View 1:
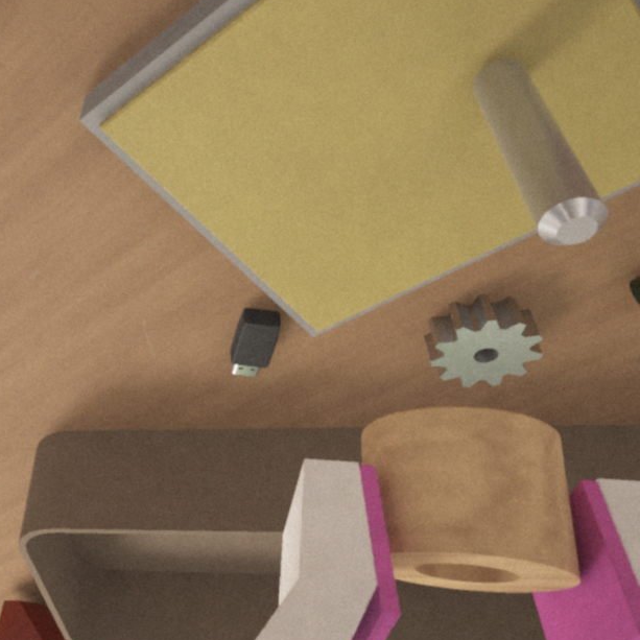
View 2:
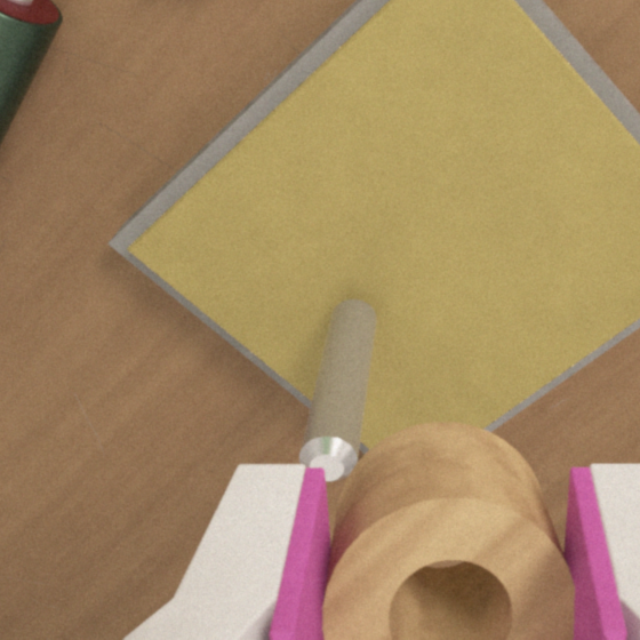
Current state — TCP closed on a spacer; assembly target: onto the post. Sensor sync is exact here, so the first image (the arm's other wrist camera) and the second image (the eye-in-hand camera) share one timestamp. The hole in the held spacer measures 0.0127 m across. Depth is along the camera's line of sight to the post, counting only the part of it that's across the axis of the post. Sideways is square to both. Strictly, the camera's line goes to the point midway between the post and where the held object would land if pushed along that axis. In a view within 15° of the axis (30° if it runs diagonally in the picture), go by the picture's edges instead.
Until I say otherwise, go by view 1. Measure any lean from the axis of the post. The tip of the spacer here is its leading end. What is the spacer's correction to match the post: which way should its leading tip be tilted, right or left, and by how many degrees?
Left, 11.3 degrees
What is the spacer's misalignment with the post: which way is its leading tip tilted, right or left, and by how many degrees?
Right, 11.3 degrees
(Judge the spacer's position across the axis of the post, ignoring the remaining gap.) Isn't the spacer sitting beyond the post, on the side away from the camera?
Yes
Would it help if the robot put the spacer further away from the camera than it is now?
No
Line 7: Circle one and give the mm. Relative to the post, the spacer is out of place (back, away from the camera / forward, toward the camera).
Back, away from the camera, 5.1 mm
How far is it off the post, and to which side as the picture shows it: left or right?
24.8 mm to the left
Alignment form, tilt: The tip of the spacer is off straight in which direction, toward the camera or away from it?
The tip is off straight by 12.7° toward the camera.
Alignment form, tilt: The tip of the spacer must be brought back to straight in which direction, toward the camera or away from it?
The tip must be brought back 12.7° away from the camera.
